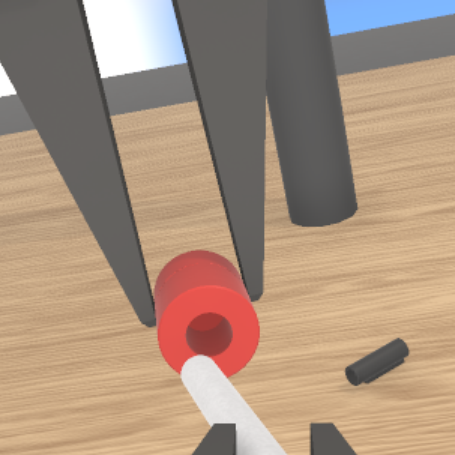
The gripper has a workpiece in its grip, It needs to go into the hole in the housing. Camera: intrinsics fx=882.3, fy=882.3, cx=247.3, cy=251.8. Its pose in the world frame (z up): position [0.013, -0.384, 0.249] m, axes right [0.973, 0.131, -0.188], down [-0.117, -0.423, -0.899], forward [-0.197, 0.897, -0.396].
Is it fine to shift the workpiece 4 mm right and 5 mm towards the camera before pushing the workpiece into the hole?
Not yet. Swing the workpiece's rear end 9 degrees left and 2 degrees away from the camera, pivoting on its tip. Then make that move, and push it straight in.

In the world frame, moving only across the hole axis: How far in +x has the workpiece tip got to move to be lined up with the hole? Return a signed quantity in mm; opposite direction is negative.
4

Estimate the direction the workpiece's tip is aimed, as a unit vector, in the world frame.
[-0.43, 0.89, -0.15]

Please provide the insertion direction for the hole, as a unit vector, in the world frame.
[-0.28, 0.95, -0.12]

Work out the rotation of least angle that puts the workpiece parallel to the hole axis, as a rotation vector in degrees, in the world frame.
[2, 0, -9]

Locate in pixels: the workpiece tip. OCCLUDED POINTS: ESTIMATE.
[198, 371]

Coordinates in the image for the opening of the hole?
[209, 334]

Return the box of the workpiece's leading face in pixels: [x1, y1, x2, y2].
[185, 358, 210, 384]

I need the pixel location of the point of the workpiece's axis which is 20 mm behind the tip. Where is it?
[221, 404]

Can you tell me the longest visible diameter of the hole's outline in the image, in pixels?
47

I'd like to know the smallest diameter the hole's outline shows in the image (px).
44

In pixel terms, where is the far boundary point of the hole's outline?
[213, 356]

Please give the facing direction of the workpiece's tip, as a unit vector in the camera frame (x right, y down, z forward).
[-0.28, -0.19, 0.94]

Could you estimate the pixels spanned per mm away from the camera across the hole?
4.2

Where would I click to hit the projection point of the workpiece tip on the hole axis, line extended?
[212, 347]

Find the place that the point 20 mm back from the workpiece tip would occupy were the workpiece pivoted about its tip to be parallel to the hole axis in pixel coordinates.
[205, 412]
